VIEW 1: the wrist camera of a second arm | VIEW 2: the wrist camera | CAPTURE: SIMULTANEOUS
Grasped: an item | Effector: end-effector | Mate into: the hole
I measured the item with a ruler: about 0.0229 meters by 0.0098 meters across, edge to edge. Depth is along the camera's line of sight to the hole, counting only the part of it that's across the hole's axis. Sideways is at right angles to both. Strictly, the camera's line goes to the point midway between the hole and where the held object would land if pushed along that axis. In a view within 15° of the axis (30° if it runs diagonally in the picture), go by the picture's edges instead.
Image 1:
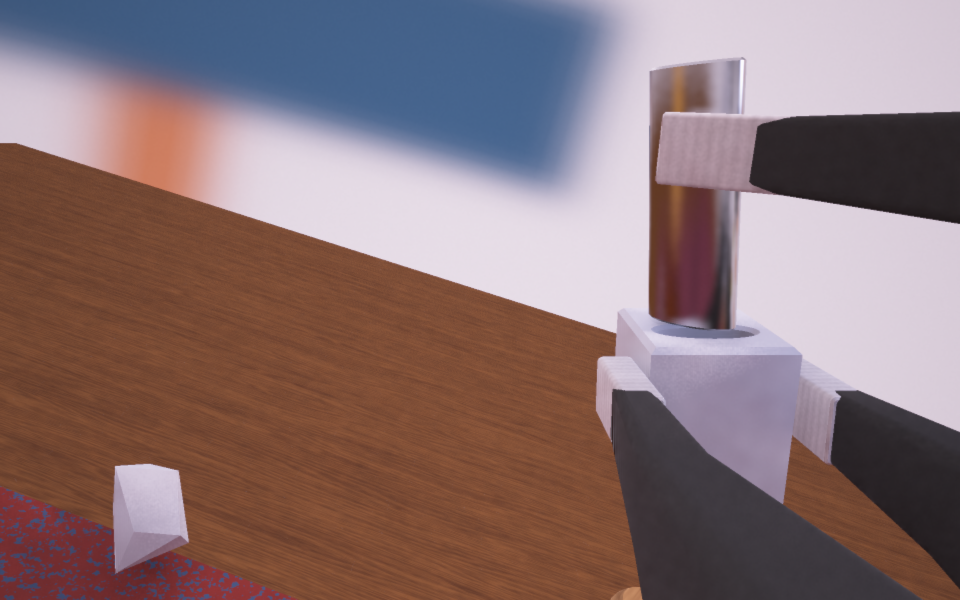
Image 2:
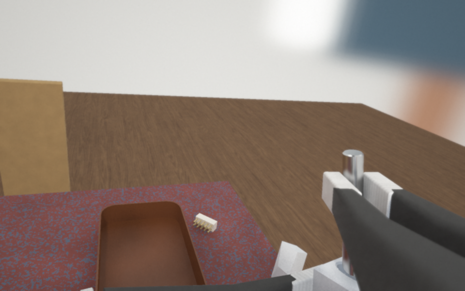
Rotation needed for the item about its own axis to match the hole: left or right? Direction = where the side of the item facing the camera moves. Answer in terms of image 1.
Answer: Right
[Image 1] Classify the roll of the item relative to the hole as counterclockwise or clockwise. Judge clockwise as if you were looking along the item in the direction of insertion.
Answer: Clockwise
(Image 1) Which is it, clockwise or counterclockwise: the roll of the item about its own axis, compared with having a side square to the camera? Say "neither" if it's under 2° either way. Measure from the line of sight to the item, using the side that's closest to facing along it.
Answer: Clockwise
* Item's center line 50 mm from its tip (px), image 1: [694, 109]
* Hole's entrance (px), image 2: [357, 273]
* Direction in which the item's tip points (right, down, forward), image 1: [0.06, 0.96, 0.26]
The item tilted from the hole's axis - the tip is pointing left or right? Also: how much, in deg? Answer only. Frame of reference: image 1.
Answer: Right, 3°
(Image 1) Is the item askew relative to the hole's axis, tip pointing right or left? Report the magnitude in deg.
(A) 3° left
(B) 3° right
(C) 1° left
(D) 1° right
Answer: B
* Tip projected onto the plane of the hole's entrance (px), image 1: [689, 330]
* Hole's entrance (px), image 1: [705, 330]
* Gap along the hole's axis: 2 mm
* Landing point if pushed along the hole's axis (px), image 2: [351, 269]
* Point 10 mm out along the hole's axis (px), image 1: [708, 290]
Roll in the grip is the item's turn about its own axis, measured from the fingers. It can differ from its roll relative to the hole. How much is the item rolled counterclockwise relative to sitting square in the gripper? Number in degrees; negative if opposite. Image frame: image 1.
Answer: -14
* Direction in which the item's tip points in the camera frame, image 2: [0.03, 0.99, 0.11]
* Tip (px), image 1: [690, 321]
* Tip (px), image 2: [352, 266]
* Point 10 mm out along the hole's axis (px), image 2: [359, 255]
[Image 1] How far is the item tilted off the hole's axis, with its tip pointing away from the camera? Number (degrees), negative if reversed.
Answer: 2
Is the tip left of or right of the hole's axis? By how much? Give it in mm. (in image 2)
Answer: Left, 3 mm
